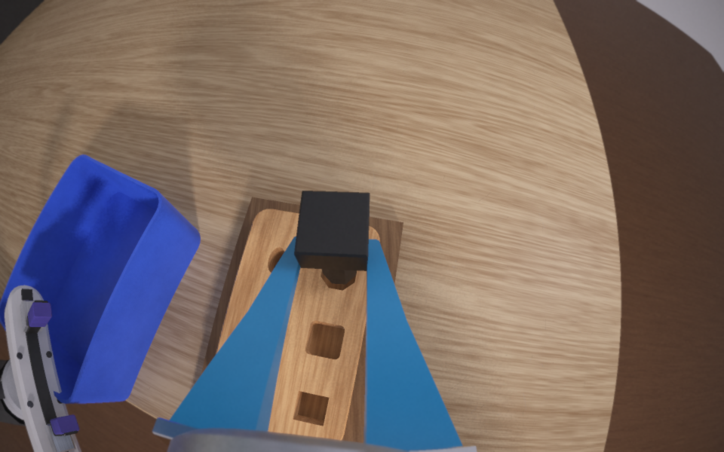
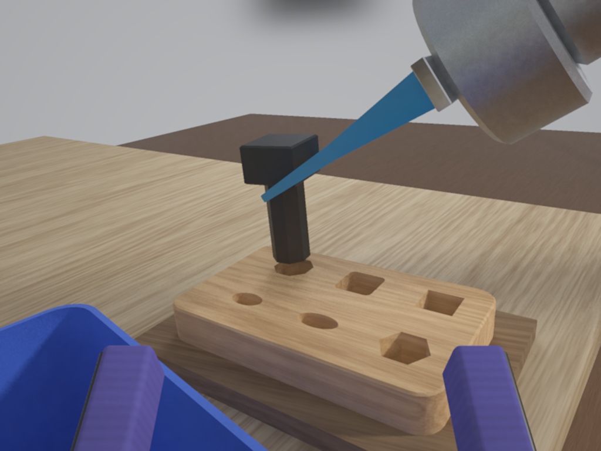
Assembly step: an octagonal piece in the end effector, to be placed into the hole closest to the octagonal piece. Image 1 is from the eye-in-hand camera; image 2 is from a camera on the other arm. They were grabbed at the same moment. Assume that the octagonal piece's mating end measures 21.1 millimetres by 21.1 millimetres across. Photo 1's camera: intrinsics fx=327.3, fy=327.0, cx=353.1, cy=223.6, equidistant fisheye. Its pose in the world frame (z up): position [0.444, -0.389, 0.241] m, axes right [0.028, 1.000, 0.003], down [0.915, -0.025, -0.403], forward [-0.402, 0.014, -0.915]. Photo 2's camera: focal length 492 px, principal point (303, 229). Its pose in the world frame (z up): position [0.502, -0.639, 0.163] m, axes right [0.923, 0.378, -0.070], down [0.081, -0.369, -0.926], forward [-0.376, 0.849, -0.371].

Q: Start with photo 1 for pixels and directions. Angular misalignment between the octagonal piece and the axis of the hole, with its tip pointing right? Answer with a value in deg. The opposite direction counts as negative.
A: 0.2
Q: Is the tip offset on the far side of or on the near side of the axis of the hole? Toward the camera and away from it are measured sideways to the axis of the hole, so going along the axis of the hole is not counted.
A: far side
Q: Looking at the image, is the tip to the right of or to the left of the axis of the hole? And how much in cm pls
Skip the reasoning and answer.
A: right, 0.10 cm
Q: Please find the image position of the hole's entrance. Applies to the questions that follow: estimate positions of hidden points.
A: (339, 272)
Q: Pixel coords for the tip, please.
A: (339, 268)
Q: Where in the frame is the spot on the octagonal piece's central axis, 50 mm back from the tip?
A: (335, 238)
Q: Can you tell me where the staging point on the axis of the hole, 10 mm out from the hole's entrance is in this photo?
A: (338, 268)
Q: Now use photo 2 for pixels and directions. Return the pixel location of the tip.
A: (291, 255)
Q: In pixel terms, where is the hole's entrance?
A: (293, 266)
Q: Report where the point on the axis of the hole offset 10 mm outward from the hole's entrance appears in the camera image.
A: (292, 251)
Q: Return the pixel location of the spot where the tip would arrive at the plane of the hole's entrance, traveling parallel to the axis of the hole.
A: (292, 265)
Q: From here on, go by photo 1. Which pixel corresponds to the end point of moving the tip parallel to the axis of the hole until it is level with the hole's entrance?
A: (340, 270)
